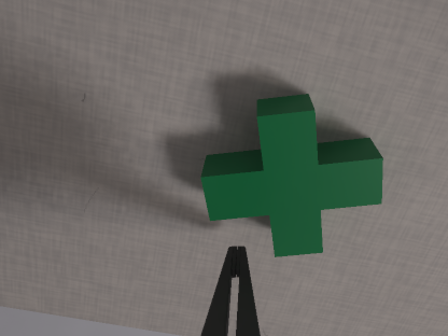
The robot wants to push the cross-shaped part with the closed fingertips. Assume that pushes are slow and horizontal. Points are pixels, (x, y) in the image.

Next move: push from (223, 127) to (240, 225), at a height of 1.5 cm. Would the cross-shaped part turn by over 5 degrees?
Yes
